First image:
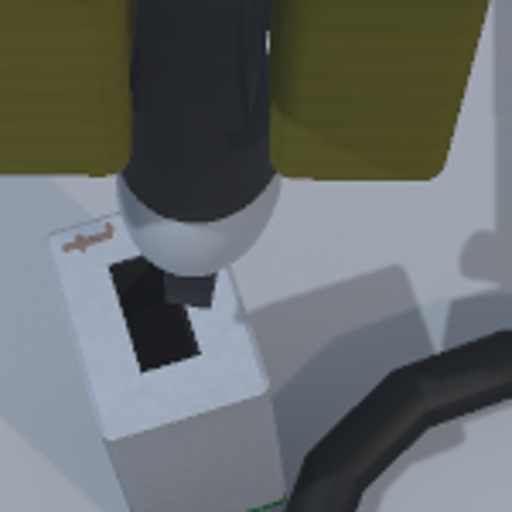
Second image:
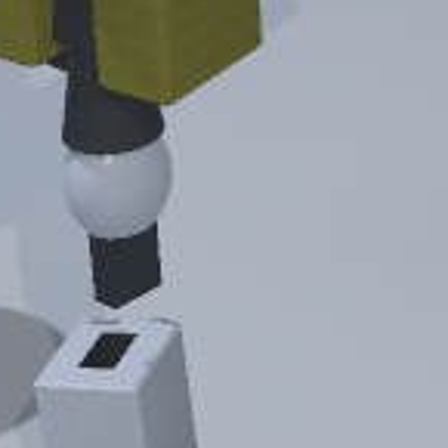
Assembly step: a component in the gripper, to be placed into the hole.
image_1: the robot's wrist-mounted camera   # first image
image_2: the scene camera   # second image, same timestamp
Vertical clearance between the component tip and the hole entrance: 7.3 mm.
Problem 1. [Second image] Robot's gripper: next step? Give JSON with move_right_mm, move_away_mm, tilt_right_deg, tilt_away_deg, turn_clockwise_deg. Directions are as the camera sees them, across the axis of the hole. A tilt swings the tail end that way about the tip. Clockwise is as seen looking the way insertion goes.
{"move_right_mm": -2.9, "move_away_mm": 1.9, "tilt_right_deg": -3, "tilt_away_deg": 5, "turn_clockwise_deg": -28}
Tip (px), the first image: [198, 257]
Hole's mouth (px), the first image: [153, 309]
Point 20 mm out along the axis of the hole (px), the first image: [118, 179]
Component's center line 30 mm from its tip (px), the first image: [201, 40]
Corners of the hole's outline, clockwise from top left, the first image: [110, 266], [165, 249], [198, 353], [142, 370]
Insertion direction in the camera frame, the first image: [0.11, 0.37, 0.92]
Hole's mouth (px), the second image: [108, 350]
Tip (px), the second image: [128, 293]
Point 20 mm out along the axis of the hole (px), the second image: [81, 178]
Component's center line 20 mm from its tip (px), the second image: [113, 122]
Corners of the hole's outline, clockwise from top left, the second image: [103, 332], [137, 334], [113, 368], [78, 366]
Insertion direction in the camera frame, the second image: [0.00, 0.87, 0.50]
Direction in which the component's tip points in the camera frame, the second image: [-0.07, 0.83, 0.55]
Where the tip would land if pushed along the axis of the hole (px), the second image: [137, 354]
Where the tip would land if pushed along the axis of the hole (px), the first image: [207, 301]

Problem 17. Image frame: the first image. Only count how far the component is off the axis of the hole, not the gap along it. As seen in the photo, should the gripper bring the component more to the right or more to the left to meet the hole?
It should bring it more to the left.

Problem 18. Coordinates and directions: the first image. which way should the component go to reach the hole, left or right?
left
